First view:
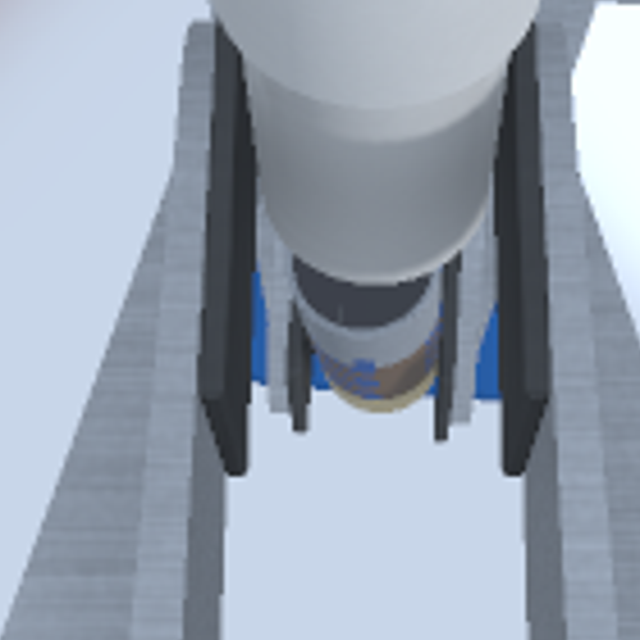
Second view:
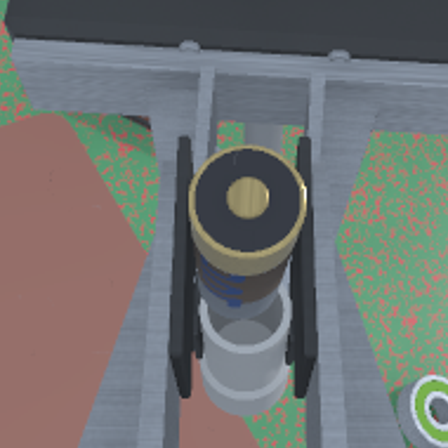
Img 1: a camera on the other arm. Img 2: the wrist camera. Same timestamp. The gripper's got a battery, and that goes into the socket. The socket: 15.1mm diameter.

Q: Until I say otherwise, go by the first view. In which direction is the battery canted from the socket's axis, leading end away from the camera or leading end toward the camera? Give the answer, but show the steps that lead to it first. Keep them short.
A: Leading end at (362,260)
50 mm back along its center line: (380,354)
If it were straight, that would be at (365,425)
The difference has a component of 68.9 px away from the camera
At about 8.04 px/mm, that's 68.9 / 8.04 = 8.6 mm
Its back end leans asin(8.6 / 50) = 10° that way, so its leading end points toward the camera
Answer: toward
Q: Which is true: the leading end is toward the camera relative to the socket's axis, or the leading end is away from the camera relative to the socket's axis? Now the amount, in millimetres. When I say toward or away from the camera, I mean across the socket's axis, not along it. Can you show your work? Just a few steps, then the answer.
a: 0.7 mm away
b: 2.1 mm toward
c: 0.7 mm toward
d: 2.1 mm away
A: Leading end at (362,260), socket at (375,178)
Gap along the axis ≈ 21.6 mm
Pushed straight in, it lands at (361,155)
Its miss has a component of 23.1 px away from the camera
Scale that way ≈ 11.18 px/mm
Offset = 23.1 / 11.18 = 2.1 mm
Answer: d
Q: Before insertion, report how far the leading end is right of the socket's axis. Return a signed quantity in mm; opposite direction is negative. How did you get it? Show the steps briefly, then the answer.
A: Leading end at (362,260), socket at (375,178)
Gap along the axis ≈ 21.6 mm
Pushed straight in, it lands at (361,155)
Its miss has a component of 14.1 px left
Scale that way ≈ 12.53 px/mm
Offset = 14.1 / 12.53 = 1.1 mm
Answer: -1.1
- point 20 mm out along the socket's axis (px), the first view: (375,274)
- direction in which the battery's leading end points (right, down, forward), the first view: [-0.03, -0.30, -0.95]
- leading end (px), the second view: (238,279)
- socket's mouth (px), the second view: (245,309)
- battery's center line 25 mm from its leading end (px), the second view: (242,246)
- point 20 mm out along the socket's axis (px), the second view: (246,272)
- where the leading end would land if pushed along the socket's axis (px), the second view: (239,318)
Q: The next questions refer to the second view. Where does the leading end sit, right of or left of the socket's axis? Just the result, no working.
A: left
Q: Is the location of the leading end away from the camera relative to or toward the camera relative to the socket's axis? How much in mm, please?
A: 2.0 mm toward
